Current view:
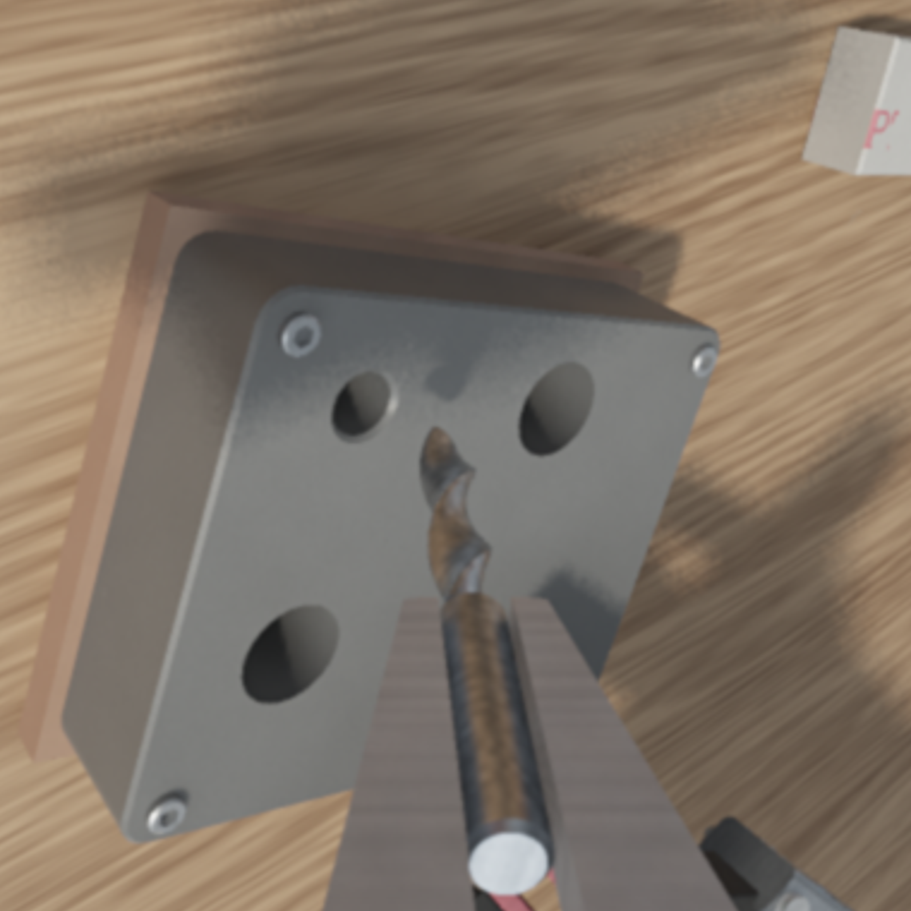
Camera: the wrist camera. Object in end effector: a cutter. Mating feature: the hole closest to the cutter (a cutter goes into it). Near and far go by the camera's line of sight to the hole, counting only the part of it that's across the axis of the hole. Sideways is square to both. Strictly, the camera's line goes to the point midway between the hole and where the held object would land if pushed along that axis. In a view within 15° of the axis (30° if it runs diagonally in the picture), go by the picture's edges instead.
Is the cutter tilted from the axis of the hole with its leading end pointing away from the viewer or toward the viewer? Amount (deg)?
away, 29°
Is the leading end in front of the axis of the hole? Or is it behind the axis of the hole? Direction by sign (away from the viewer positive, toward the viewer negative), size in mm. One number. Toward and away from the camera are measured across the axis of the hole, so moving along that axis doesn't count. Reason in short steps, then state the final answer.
Leading end at (444, 449), hole at (365, 406)
Gap along the axis ≈ 10.9 mm
Pushed straight in, it lands at (392, 411)
Its miss has a component of 24.7 px away from the viewer
Scale that way ≈ 5.54 px/mm
Offset = 24.7 / 5.54 = 4.5 mm
=> 4.5
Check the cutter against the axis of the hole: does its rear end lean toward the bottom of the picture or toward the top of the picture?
down
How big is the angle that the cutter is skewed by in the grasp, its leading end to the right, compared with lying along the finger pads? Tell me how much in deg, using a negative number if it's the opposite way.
0
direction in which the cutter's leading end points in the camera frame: [-0.02, -0.32, 0.95]
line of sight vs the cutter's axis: 27°
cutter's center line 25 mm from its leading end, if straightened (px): (591, 555)
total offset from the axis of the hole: 4.7 mm
